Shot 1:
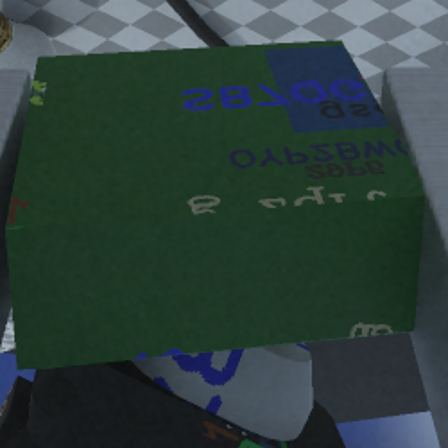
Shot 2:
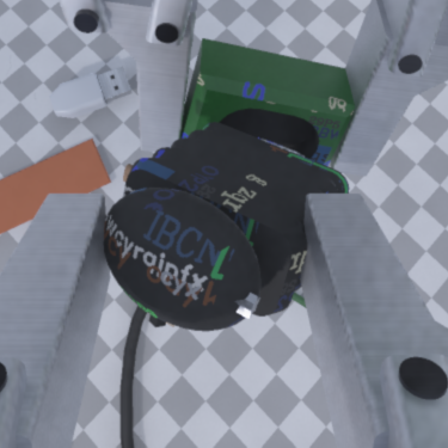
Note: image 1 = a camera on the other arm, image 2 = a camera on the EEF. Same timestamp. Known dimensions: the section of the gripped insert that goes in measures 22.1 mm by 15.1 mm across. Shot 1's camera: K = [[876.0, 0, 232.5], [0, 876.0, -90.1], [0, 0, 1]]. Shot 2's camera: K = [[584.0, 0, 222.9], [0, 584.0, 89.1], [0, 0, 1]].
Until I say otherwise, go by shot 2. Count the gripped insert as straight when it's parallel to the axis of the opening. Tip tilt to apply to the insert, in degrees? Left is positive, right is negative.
+22.3°
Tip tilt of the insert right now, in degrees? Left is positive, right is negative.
-22.3°
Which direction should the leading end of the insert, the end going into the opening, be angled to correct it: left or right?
left
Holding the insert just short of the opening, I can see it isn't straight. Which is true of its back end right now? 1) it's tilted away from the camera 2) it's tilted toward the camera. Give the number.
2
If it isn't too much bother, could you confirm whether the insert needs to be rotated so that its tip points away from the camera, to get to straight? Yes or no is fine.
No
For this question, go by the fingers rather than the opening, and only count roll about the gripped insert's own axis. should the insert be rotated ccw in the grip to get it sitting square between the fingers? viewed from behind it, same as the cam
yes
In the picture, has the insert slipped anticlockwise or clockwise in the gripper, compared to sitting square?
clockwise
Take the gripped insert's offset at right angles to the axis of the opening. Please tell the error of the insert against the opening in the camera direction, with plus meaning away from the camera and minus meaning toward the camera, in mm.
+2.5 mm
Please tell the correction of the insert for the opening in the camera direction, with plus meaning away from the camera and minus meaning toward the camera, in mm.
-2.5 mm
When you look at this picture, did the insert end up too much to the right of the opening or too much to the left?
right
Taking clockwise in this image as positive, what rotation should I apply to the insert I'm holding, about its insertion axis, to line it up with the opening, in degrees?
+5.4°
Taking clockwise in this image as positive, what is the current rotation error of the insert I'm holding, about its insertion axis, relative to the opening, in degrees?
-5.4°
